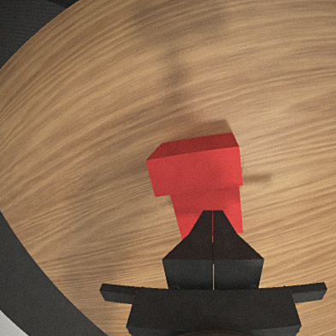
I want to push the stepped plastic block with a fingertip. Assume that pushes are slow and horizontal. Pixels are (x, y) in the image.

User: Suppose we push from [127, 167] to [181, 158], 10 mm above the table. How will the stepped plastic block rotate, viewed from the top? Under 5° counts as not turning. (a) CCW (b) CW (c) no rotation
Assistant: b
